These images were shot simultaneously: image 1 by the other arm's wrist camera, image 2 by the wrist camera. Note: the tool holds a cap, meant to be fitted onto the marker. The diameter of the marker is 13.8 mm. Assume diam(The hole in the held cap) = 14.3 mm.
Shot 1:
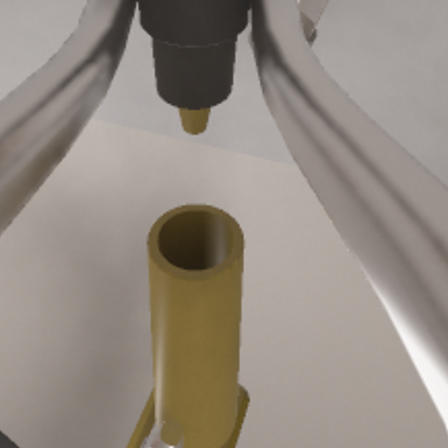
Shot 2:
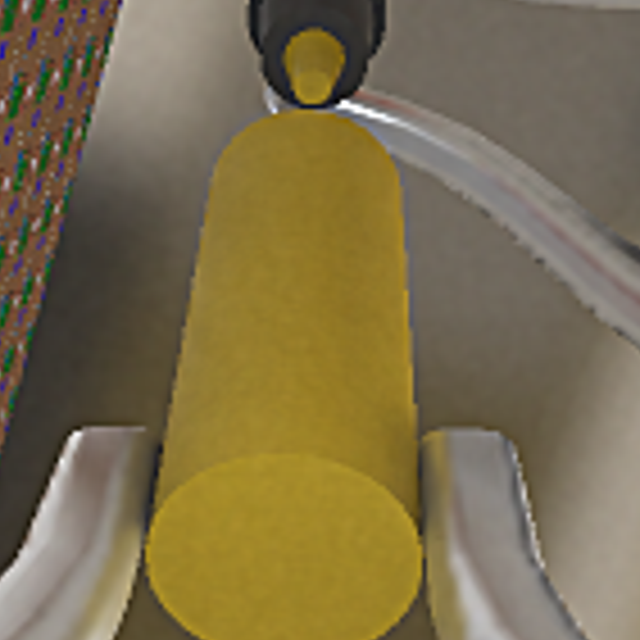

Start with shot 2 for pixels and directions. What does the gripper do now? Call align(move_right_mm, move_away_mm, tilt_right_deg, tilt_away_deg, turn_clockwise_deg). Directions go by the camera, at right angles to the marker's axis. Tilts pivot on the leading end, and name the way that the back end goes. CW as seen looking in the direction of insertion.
align(-0.1, -0.2, 0, 0, 0)
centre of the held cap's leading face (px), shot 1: (195, 238)
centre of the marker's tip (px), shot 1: (194, 126)
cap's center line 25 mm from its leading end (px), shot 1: (195, 329)
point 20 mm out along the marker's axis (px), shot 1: (194, 214)
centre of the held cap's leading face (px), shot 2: (305, 197)
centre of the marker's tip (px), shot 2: (312, 87)
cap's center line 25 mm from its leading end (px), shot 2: (297, 340)
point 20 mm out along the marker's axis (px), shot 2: (307, 168)
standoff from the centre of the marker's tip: 0.0259 m
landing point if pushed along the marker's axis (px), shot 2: (312, 88)
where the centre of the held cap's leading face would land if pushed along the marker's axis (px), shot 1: (195, 127)
